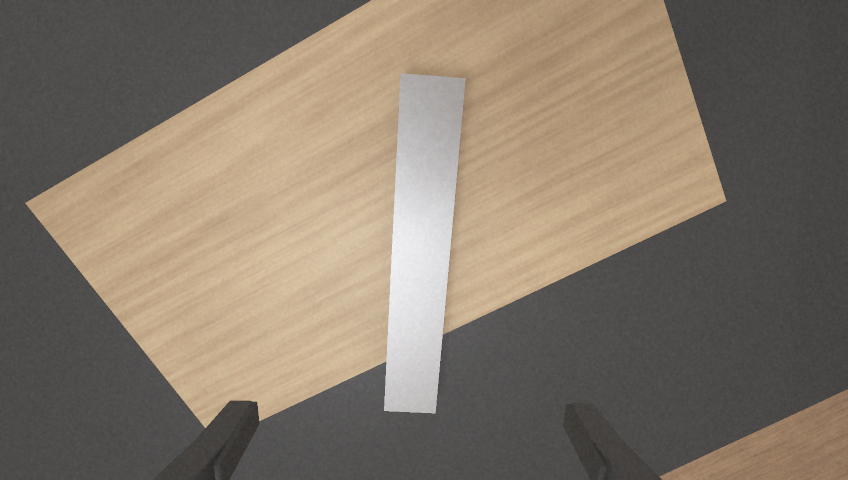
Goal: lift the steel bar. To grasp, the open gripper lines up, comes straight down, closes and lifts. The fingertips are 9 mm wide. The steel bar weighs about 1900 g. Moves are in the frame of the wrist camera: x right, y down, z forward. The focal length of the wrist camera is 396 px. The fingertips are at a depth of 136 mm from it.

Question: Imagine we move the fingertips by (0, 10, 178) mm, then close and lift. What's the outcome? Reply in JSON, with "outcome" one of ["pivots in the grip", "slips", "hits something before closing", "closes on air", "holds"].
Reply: {"outcome": "pivots in the grip"}
